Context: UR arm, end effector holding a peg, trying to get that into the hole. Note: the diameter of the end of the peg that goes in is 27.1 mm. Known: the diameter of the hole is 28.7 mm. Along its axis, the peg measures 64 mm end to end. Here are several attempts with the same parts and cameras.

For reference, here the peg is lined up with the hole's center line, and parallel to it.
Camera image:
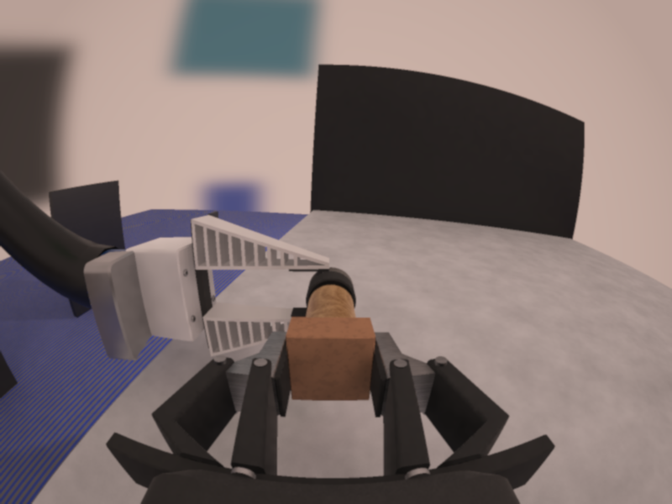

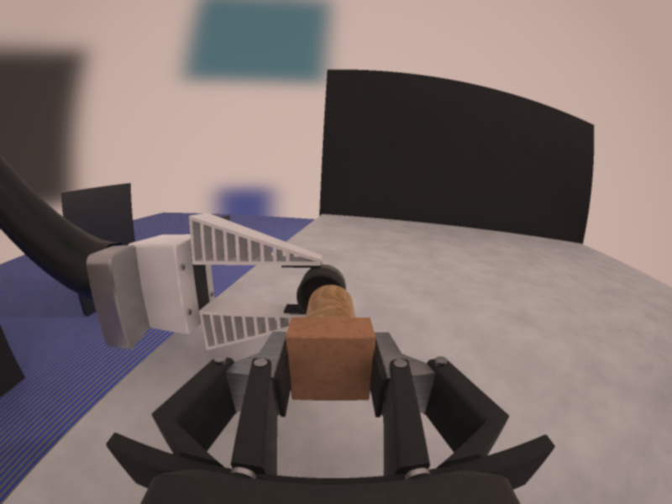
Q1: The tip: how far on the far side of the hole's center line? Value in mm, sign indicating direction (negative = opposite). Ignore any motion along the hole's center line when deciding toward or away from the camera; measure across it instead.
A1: 0.9

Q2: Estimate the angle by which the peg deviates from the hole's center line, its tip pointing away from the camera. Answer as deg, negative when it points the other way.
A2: -1
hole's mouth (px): [320, 297]
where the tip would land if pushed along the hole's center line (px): [331, 301]
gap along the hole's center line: 8.0 mm

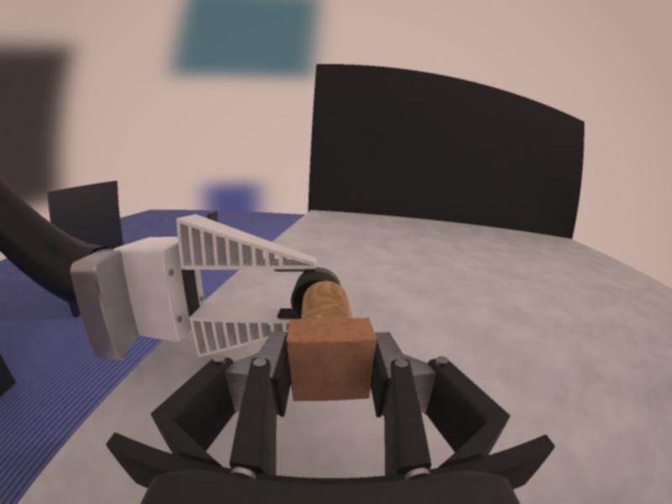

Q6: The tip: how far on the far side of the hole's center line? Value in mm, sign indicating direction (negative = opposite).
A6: -1.9

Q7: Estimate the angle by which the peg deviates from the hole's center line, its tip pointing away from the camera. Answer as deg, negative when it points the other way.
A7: -3
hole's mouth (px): [316, 303]
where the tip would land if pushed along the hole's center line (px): [325, 301]
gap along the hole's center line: 1.3 mm

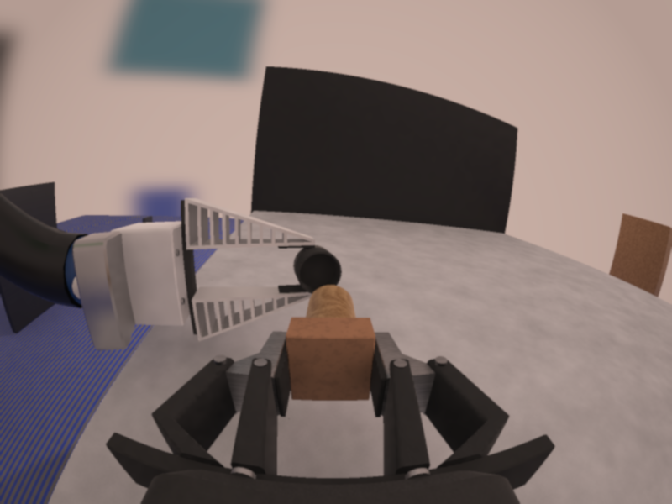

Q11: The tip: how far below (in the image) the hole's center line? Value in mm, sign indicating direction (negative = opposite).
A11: 11.7

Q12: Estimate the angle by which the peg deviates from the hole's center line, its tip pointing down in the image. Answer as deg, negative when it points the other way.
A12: -1
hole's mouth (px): [320, 273]
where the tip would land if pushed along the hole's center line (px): [320, 289]
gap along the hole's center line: 30.0 mm

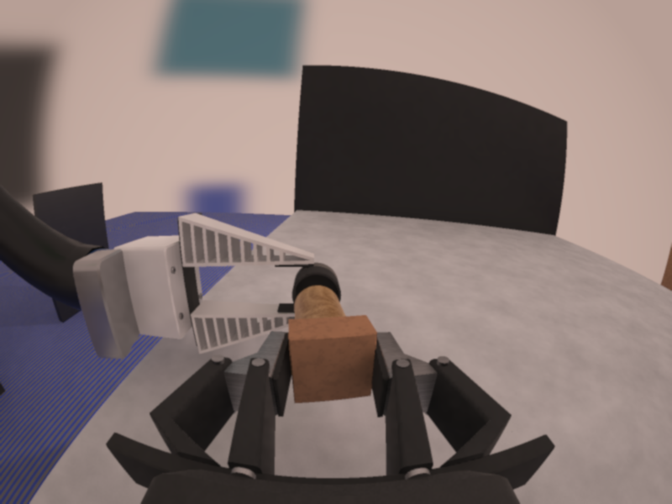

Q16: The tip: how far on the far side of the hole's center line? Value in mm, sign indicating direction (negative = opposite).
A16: 2.6

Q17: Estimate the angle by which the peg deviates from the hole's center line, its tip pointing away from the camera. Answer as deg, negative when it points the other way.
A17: 0
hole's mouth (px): [316, 296]
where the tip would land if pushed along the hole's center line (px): [316, 299]
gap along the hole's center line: 10.9 mm

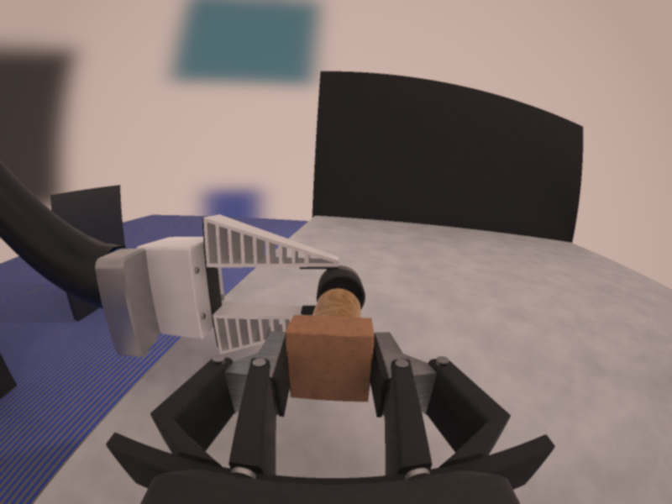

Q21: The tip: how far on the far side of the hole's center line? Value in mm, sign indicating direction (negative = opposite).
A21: 3.0

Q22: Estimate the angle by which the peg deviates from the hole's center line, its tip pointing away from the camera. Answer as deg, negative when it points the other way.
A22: 2
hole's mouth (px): [341, 298]
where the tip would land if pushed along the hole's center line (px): [337, 302]
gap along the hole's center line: 11.1 mm

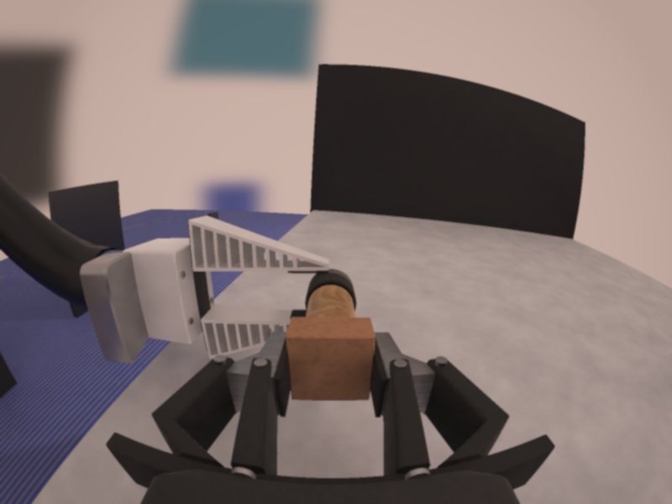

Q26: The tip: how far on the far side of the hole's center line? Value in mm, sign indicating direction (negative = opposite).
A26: -0.1

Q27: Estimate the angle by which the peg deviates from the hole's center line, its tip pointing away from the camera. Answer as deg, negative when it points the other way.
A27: 0
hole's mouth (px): [330, 304]
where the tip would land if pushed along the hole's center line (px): [330, 304]
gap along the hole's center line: 2.7 mm

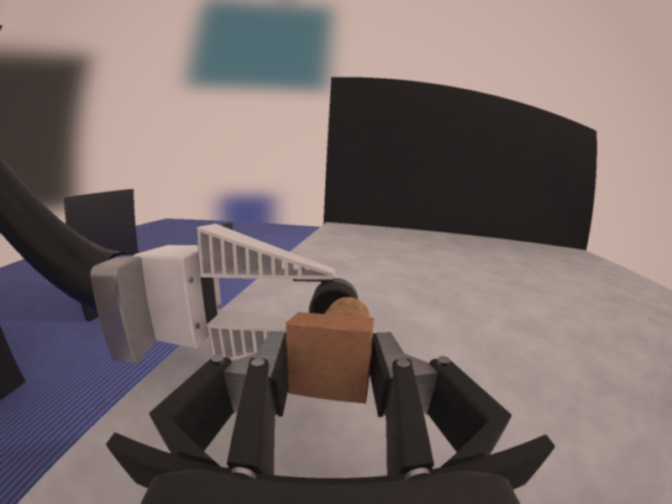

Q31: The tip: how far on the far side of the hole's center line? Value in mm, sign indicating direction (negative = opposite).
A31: 2.4

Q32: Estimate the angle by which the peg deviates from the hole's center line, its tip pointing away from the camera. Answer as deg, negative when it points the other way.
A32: 7
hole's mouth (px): [334, 312]
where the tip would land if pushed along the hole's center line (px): [348, 316]
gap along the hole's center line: 2.8 mm
